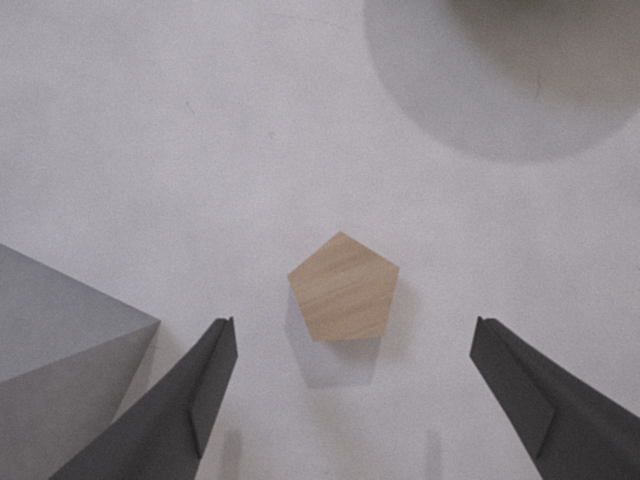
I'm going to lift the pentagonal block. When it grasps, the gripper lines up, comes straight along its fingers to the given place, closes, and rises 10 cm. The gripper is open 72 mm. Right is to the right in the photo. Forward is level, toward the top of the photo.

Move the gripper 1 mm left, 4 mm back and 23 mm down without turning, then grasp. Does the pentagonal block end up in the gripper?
Yes.

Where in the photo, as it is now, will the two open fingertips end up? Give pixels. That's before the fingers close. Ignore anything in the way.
(250, 331) and (439, 331)
